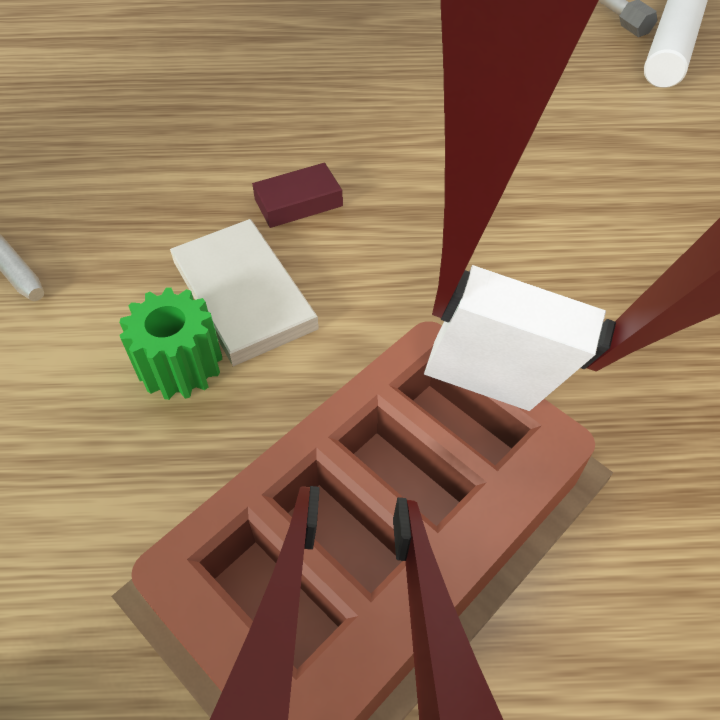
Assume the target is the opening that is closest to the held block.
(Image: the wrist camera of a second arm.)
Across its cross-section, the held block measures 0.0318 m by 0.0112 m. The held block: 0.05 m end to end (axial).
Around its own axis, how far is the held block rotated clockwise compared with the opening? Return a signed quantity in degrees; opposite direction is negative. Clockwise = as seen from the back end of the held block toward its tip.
-26

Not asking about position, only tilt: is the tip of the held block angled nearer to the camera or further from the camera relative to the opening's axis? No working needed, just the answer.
Further

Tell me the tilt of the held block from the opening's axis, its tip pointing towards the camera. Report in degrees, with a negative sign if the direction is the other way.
-16

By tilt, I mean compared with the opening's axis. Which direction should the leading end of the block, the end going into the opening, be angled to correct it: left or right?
right

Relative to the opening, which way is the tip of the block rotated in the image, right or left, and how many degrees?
Left, 9 degrees

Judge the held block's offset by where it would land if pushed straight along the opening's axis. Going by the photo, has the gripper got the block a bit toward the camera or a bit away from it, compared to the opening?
A bit away from the camera, 7 mm.
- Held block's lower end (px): (481, 375)
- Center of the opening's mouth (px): (463, 404)
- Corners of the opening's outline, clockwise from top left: (397, 384), (434, 352), (532, 425), (496, 462)
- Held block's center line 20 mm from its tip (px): (499, 352)
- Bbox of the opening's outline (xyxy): [397, 352, 532, 462]
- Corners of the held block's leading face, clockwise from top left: (435, 340), (538, 376), (529, 411), (423, 374)
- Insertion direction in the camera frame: [0.01, 0.59, 0.81]
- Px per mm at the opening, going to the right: 3.5
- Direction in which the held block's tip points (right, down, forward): [-0.07, 0.32, 0.95]
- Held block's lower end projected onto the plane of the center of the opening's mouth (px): (478, 388)
